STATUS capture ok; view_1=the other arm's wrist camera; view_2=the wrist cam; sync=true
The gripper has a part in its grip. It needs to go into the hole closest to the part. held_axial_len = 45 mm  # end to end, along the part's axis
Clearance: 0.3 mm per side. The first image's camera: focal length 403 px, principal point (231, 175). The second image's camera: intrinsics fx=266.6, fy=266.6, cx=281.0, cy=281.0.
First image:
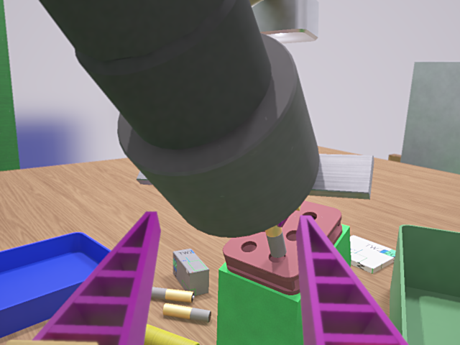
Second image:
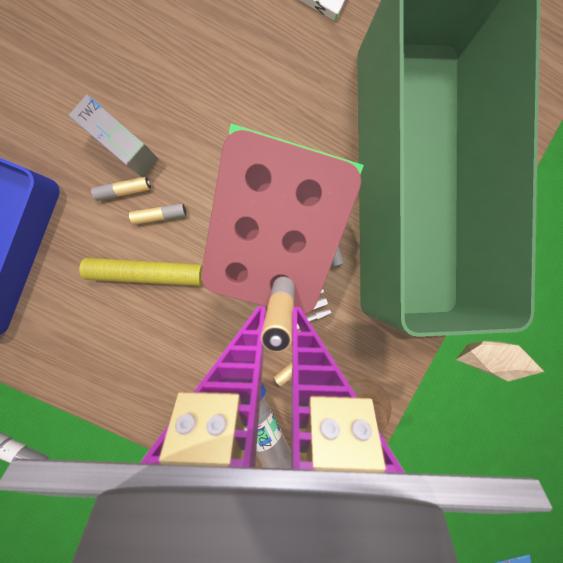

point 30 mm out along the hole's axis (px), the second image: (278, 315)
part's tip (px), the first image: (278, 252)
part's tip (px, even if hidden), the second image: (283, 286)
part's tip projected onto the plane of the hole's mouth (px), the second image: (283, 284)
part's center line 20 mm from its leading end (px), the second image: (280, 305)
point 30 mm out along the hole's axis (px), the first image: (270, 220)
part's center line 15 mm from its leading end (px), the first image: (274, 234)
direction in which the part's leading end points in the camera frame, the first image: [0.23, 0.84, 0.49]
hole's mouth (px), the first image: (276, 256)
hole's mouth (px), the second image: (280, 285)
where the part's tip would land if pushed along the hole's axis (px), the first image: (279, 256)
